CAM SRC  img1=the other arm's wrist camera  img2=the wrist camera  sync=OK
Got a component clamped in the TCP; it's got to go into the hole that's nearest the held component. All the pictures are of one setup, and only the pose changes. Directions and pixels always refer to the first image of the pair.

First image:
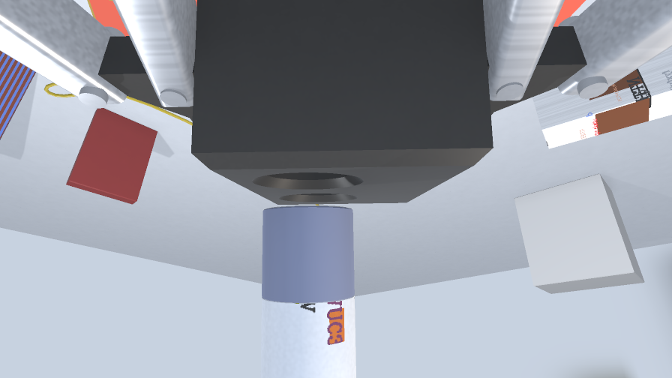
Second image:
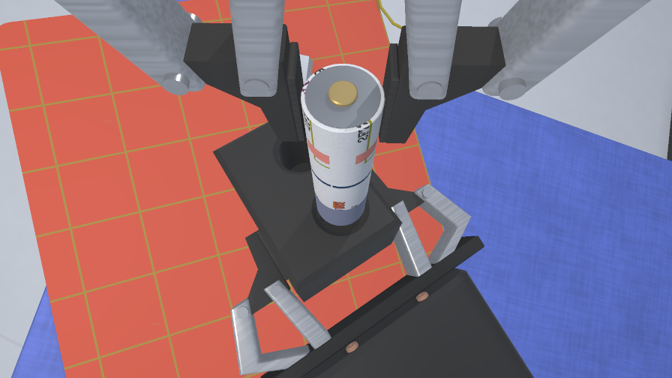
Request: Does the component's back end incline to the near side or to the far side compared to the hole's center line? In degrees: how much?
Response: 0°

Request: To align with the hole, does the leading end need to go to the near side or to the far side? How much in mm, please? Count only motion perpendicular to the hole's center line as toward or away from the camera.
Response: 0 mm
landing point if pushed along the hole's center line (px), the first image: (308, 182)
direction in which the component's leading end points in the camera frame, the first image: [-0.01, -0.99, 0.13]
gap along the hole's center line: 6 mm

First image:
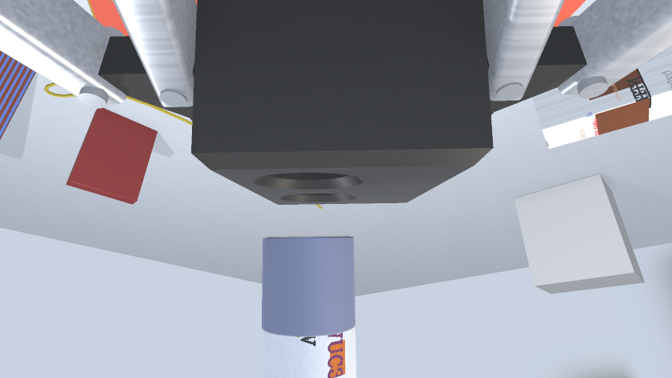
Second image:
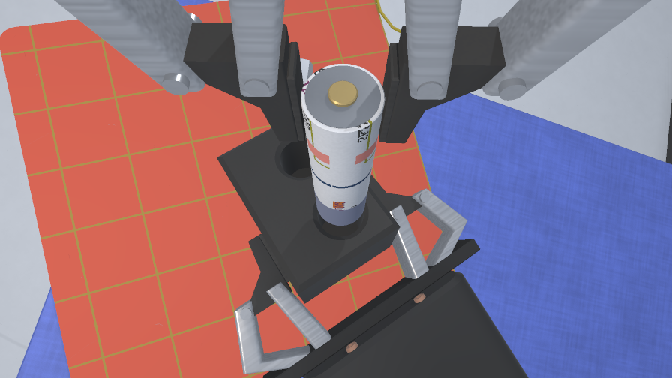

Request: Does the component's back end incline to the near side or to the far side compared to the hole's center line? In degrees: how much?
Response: 0°

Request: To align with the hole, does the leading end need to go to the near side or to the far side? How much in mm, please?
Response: 0 mm
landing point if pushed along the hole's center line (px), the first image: (308, 182)
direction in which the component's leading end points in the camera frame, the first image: [-0.01, -0.99, 0.13]
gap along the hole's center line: 11 mm
